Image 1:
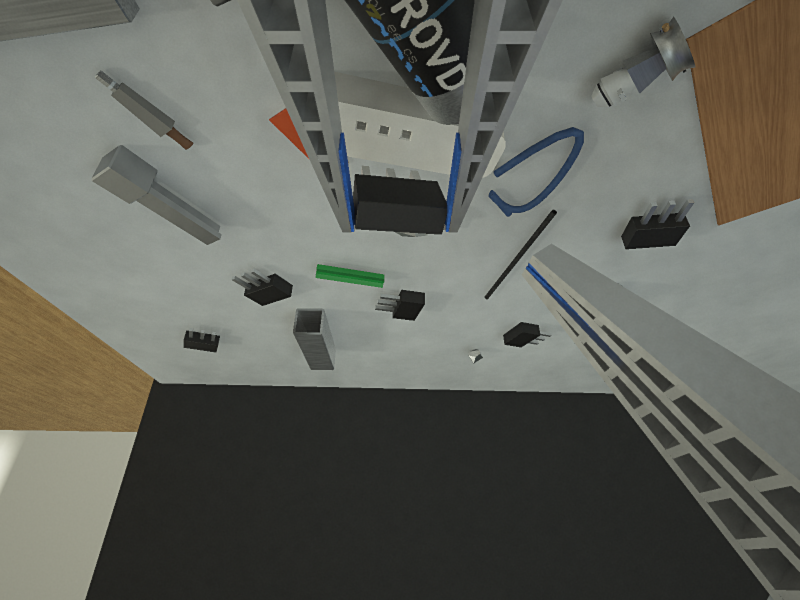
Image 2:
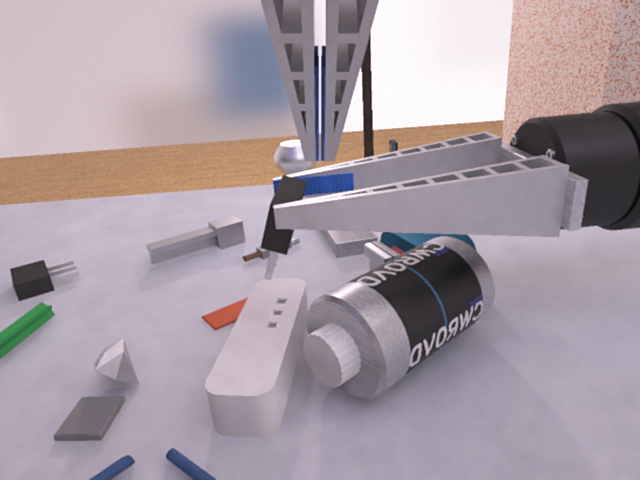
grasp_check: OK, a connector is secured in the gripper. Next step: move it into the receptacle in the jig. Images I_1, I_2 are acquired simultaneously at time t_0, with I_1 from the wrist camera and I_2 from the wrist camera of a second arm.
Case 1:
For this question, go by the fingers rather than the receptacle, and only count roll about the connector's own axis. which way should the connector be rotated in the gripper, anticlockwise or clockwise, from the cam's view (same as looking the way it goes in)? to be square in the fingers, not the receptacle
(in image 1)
anticlockwise
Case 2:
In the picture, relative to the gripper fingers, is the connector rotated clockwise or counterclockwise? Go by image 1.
It's rotated clockwise.
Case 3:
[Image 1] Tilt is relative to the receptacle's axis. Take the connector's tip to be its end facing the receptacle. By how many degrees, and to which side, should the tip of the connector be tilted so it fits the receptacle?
7° to the right
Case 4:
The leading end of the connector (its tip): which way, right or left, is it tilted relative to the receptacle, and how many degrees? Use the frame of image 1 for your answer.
Left, 7°
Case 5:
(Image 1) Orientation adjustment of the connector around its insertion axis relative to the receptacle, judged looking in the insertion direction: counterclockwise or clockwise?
clockwise
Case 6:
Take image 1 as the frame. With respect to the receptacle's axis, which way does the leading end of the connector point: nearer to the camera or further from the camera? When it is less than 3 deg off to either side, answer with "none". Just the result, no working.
further
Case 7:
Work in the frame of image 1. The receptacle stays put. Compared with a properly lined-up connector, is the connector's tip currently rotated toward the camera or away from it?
The tip is rotated 18° away from the camera.
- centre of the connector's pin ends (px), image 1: x=389, y=171
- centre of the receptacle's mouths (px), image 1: x=384, y=131
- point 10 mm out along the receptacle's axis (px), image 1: x=383, y=144
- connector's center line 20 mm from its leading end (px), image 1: x=394, y=191
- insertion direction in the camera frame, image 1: [0.00, -0.87, 0.50]
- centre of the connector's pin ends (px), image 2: x=272, y=265
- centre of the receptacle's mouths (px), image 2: x=277, y=312
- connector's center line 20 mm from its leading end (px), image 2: x=280, y=233
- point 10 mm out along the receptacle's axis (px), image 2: x=275, y=296
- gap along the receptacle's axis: 31 mm
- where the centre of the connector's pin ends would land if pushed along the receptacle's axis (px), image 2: x=278, y=315
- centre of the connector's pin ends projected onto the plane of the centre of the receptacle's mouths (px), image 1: x=390, y=130
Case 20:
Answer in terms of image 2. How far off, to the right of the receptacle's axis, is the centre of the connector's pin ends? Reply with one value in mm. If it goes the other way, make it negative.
0
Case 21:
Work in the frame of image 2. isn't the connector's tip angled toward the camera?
no
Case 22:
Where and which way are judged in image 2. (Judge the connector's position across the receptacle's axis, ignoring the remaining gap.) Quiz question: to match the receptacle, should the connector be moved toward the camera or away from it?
Away from it
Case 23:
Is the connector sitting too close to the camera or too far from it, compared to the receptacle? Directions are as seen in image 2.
Too close
